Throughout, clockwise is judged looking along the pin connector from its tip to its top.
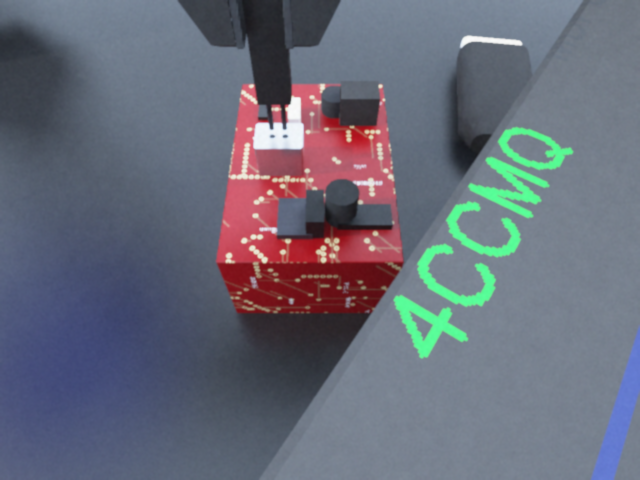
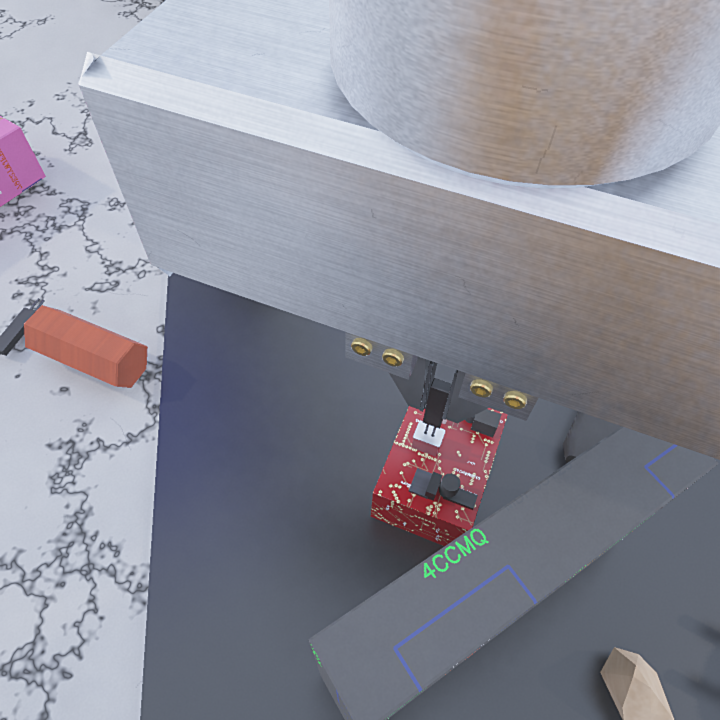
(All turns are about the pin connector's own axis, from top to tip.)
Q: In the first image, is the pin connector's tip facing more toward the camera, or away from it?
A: away

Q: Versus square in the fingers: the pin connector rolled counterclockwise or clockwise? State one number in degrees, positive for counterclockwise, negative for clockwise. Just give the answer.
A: 0
